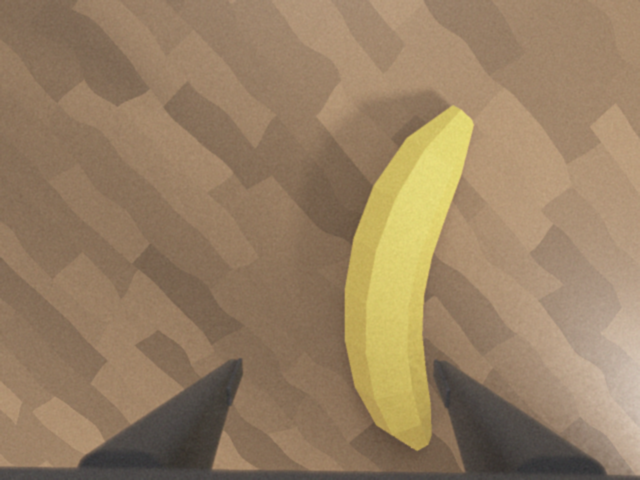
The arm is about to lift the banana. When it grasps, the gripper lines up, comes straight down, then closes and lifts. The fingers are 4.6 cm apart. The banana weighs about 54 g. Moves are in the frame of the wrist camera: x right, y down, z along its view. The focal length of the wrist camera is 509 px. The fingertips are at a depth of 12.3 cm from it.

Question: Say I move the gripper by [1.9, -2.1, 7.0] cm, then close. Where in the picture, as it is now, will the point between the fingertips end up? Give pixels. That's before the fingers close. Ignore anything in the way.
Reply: [380, 266]

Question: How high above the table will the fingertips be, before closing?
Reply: 0.6 cm

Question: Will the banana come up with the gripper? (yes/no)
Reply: yes
